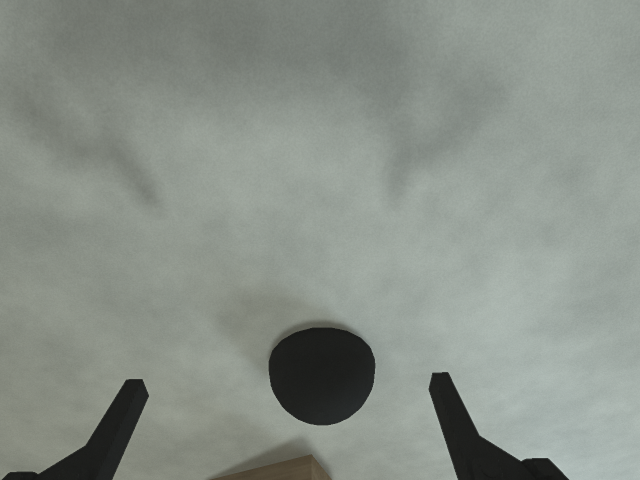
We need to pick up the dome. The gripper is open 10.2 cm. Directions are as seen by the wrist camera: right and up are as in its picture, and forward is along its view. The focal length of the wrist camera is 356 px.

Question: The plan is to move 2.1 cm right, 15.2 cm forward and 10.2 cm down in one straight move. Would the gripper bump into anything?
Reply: Yes.

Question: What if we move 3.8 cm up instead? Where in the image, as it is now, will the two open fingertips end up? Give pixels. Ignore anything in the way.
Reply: [146, 281] and [430, 275]

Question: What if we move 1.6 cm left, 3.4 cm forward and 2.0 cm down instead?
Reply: [148, 401] and [372, 396]

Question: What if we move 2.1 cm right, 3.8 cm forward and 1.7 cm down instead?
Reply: [231, 391] and [450, 386]

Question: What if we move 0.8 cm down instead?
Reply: [146, 411] and [430, 404]
